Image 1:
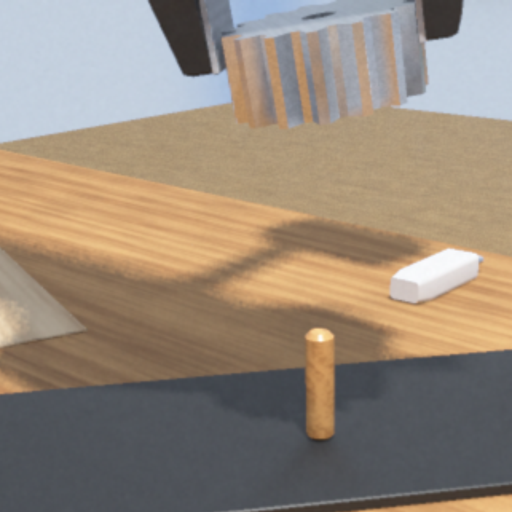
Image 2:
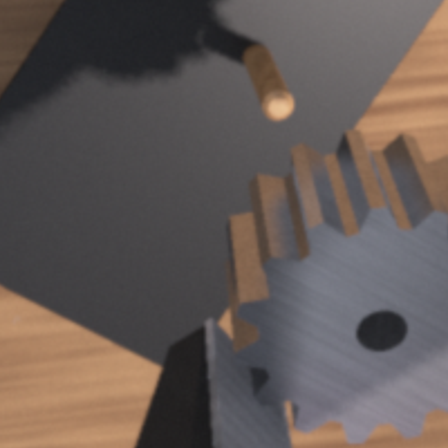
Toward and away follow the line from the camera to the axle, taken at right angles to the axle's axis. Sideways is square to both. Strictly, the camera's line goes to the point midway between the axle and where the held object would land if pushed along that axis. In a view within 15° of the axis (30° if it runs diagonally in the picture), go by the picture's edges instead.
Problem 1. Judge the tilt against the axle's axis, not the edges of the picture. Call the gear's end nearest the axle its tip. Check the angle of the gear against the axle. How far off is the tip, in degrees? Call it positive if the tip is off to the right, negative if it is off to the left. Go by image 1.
+8°
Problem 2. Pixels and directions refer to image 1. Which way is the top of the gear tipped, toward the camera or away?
toward
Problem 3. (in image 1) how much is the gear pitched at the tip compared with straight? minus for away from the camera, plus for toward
-3°
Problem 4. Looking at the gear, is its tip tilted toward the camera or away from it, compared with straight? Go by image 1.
away
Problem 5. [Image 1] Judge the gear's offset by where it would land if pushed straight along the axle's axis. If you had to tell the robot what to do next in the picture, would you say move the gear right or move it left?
I'd say move it left.
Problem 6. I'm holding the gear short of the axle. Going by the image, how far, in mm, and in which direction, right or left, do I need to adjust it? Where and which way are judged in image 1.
3 mm, left
